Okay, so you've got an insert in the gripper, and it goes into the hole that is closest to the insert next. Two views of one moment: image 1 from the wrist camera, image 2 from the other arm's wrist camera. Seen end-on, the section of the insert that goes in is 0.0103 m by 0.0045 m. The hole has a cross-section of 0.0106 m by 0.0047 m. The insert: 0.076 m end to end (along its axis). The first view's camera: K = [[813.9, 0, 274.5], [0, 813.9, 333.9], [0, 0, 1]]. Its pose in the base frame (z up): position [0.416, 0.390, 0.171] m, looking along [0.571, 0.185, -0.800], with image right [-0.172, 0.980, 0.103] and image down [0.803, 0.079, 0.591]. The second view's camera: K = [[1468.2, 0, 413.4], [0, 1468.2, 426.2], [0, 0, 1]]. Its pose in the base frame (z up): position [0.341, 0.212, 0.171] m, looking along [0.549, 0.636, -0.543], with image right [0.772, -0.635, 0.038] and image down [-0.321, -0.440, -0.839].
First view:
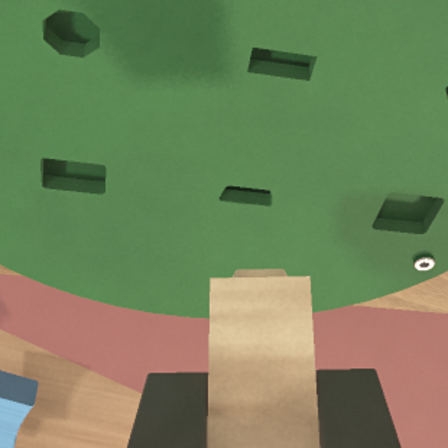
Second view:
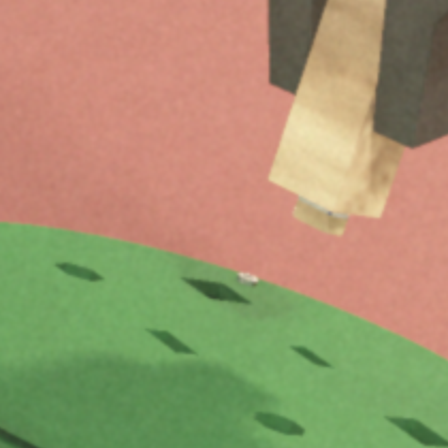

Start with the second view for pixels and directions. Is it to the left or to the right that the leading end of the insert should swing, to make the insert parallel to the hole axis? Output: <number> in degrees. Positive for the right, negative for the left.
0.0

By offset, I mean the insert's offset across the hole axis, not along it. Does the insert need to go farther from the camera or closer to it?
Farther from the camera, by 6.2 mm.

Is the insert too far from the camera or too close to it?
Too close to the camera, by 6.2 mm.

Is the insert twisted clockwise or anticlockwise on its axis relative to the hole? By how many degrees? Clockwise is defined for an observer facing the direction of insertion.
11.2° anticlockwise
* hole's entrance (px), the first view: [246, 196]
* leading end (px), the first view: [260, 276]
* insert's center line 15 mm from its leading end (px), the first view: [261, 353]
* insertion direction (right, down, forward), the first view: [-0.03, -0.86, 0.50]
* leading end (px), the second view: [315, 225]
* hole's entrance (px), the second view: [310, 356]
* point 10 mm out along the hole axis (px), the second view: [327, 308]
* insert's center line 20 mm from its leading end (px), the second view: [351, 121]
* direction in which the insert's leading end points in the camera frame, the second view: [-0.34, 0.90, 0.28]
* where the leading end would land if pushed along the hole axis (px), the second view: [271, 351]
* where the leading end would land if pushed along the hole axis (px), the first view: [257, 163]
